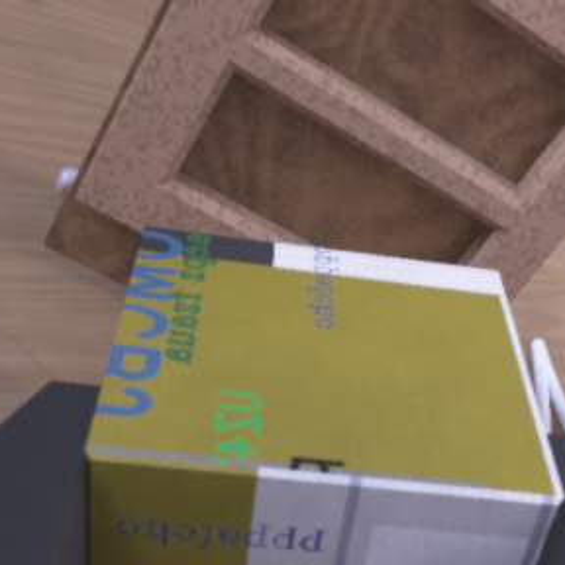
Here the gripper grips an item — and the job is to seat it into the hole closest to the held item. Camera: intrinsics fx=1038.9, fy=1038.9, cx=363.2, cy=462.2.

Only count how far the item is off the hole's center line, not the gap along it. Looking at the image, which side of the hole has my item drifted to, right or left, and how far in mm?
Left, 4.3 mm
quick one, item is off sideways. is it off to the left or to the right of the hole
to the left
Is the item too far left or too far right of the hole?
left
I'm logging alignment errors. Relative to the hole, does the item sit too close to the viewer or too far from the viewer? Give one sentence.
It sits too close to the viewer.
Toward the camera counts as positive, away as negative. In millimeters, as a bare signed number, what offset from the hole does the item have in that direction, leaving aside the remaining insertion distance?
3.7
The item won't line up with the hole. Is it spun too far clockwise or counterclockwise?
It's spun 24° too far counterclockwise.
